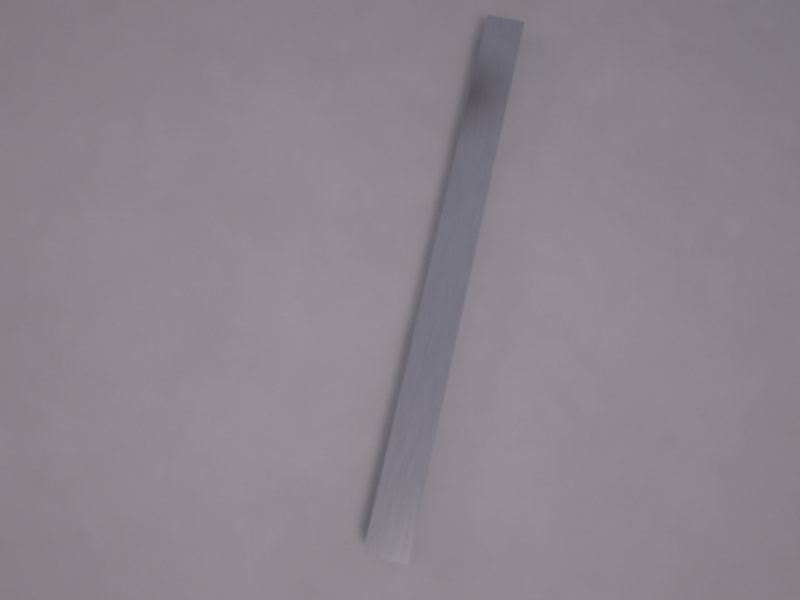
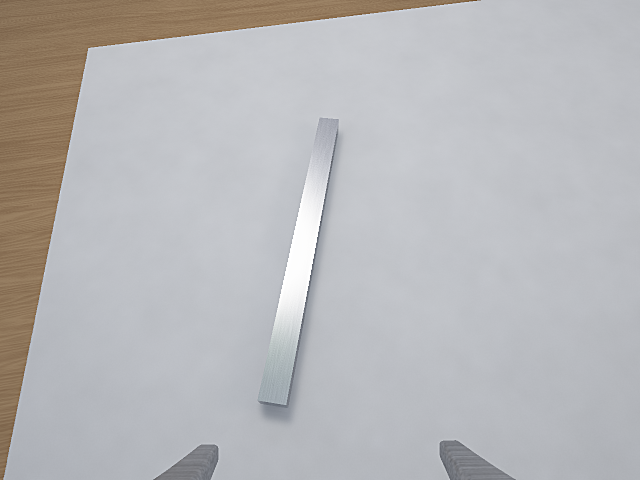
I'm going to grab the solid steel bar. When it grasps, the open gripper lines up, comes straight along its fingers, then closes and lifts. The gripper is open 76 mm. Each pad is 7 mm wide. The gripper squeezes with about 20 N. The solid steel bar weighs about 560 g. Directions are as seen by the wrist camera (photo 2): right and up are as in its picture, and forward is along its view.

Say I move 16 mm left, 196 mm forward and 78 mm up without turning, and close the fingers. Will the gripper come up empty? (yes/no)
no

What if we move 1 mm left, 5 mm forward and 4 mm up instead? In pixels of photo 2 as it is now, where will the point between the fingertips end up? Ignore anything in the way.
[324, 432]

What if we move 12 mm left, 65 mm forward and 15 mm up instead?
[302, 353]
